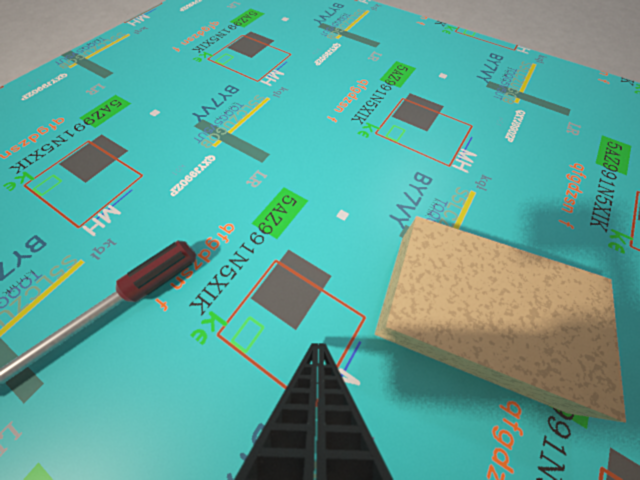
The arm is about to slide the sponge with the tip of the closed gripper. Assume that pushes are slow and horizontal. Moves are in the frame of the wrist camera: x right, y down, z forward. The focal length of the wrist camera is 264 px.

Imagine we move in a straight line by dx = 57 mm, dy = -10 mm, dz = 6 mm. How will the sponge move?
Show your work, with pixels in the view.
The push goes from [318, 346] to [419, 324].
In the view, it goes mostly right.
The center of mass is at [487, 308]. Projected to the push's height, it's at [479, 310].
The push's line passes through the center of mass.
Pushing right, through the center of mass, slides it with almost no turn.
Answer: It slides along with almost no turn.

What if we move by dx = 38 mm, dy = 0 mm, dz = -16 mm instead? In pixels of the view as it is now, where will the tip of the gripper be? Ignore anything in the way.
[397, 359]
